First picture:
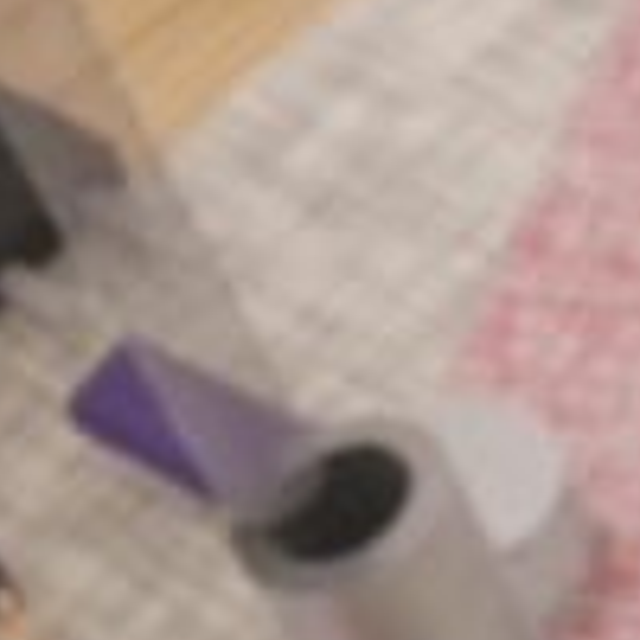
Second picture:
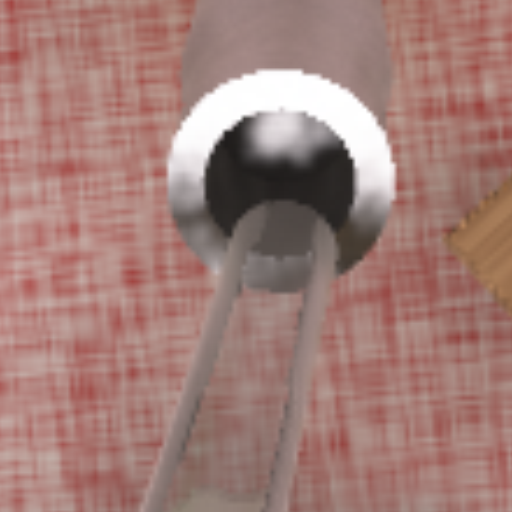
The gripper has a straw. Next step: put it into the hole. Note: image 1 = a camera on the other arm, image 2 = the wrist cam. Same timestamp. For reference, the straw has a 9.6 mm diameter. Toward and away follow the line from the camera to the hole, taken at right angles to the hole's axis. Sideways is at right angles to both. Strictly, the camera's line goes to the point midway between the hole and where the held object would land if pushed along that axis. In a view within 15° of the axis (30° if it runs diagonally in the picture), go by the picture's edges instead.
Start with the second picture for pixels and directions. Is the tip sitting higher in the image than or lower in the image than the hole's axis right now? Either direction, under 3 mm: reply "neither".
Lower

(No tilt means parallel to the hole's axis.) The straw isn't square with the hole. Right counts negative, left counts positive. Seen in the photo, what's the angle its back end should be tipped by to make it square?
-4°

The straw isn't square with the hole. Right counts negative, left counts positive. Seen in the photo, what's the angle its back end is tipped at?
4°

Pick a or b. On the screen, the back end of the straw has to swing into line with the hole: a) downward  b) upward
b

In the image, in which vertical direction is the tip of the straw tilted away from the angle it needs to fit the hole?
Up
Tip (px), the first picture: [276, 485]
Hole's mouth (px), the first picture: [338, 501]
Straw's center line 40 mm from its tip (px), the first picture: [69, 115]
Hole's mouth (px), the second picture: [279, 183]
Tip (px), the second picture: [283, 251]
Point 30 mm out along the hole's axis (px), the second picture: [274, 270]
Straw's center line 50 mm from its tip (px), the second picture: [225, 471]
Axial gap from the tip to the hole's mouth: 1.4 mm
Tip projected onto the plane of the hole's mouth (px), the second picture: [283, 247]
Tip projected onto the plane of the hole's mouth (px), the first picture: [282, 496]
